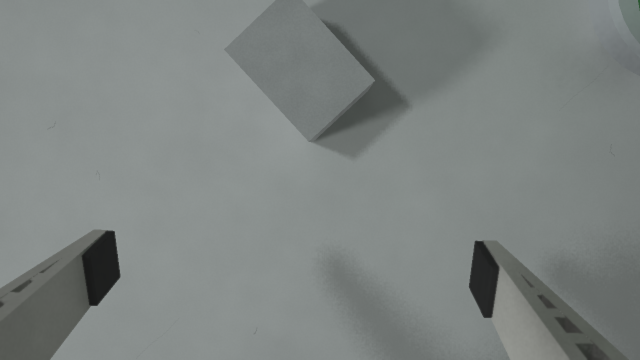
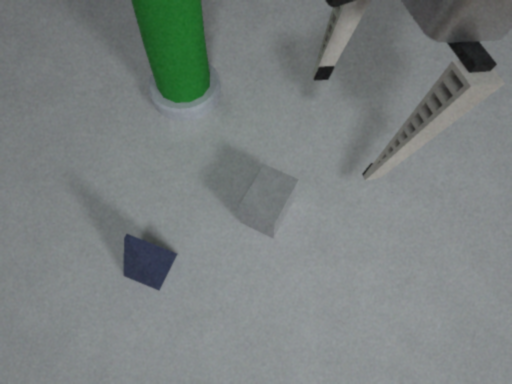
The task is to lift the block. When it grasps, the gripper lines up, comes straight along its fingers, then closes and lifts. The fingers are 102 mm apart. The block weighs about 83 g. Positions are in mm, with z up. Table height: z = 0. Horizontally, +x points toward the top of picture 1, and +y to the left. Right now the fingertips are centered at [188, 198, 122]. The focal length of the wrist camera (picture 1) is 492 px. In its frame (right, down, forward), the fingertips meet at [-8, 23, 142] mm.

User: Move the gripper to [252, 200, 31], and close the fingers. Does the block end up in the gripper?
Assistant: Yes.

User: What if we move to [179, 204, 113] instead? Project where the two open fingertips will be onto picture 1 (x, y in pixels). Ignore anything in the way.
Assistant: [111, 274] and [442, 283]

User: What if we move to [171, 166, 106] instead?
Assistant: [237, 295] and [555, 305]
